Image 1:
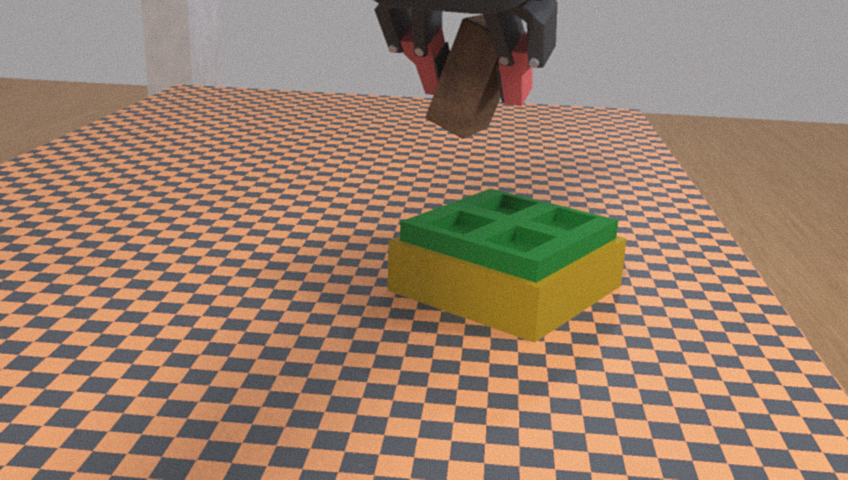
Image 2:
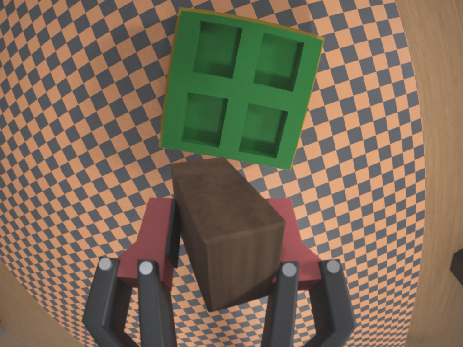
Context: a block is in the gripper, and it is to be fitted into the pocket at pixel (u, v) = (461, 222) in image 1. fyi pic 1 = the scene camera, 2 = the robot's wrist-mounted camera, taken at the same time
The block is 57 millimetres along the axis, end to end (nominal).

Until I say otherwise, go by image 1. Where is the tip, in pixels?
(456, 124)
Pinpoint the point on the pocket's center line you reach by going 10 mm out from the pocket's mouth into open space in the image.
(462, 205)
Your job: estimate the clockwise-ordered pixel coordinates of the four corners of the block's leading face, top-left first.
(426, 119), (451, 109), (485, 128), (462, 139)
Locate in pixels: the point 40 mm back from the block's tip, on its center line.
(484, 54)
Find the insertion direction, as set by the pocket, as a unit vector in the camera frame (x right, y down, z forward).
[-0.04, 0.94, 0.34]
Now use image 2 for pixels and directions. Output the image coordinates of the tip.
(198, 190)
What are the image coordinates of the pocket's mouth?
(203, 120)
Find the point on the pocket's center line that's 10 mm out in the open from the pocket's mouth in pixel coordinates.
(202, 123)
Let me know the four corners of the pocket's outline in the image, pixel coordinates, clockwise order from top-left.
(187, 92), (228, 99), (219, 147), (180, 141)
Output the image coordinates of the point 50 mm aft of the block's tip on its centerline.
(237, 260)
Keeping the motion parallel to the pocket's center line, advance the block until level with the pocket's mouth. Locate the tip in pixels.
(208, 148)
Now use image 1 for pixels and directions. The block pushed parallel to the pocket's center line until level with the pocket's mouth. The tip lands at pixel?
(451, 232)
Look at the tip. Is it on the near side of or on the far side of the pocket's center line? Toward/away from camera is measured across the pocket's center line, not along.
near side
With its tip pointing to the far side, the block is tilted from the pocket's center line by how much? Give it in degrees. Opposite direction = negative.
9
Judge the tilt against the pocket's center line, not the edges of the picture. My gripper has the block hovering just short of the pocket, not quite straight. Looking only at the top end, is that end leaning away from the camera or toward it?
Toward the camera.
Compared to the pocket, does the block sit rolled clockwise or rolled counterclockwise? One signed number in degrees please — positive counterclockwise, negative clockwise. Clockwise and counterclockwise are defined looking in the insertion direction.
11
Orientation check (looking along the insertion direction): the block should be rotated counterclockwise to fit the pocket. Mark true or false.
False
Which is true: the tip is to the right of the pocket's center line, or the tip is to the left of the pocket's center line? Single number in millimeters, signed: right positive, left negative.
-5
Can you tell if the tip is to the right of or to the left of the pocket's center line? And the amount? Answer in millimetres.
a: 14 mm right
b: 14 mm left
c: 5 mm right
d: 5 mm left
d
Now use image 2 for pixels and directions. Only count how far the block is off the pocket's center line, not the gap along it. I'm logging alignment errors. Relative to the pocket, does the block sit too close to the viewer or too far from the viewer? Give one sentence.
It sits too far from the viewer.
